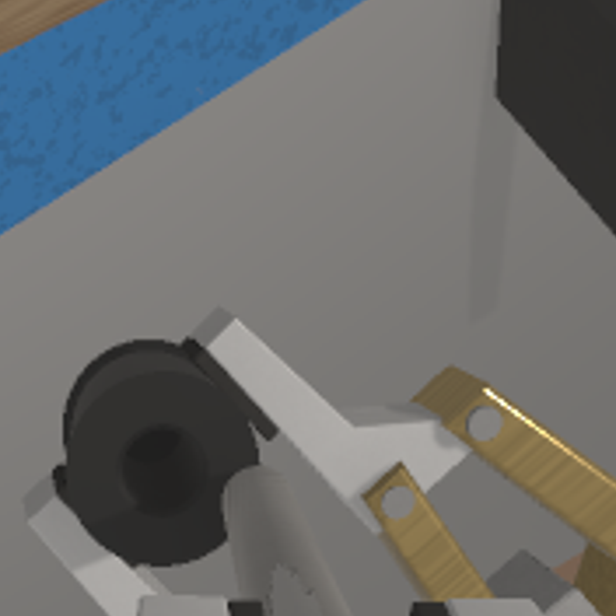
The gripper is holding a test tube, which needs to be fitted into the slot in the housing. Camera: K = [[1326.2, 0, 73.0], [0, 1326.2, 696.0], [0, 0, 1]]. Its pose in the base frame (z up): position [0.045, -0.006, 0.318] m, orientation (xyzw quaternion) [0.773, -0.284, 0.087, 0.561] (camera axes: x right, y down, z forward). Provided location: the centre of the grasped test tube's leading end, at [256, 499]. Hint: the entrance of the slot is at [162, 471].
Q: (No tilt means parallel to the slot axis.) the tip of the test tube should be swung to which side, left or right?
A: left
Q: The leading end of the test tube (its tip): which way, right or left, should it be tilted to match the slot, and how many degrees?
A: Left, 3°
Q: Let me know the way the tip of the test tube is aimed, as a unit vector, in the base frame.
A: [0.06, -0.82, -0.58]
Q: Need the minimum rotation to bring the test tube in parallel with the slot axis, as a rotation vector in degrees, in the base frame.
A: [0, 2, -3]
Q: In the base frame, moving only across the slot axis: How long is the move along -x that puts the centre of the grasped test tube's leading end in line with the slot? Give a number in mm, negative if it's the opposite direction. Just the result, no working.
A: 7.4
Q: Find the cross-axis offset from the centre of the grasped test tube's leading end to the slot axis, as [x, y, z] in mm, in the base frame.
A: [-7.4, 5.1, -7.2]
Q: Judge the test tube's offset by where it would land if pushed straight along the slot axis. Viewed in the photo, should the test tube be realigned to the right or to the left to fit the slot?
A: Left
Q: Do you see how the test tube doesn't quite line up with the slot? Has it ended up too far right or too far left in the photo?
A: It's ended up too far right.
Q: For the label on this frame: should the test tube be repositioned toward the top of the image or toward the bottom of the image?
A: Top
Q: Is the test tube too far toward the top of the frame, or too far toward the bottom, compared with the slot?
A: Too far toward the bottom
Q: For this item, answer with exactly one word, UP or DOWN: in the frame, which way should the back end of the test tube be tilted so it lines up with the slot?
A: UP
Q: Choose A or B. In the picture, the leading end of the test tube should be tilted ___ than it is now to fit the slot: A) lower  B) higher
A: A
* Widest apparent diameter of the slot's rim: 82 px
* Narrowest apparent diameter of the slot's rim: 80 px
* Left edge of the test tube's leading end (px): [225, 499]
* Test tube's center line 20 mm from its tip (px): [268, 536]
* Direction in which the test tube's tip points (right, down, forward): [0.07, -0.33, 0.94]
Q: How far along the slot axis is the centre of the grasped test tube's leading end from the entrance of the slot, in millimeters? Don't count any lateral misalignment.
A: Hard to tell when looking along the axis: probably 0 to 7 mm. A side view would settle it.
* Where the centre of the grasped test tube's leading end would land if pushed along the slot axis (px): [255, 497]
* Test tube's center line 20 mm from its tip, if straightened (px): [278, 530]
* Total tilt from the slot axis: 3°
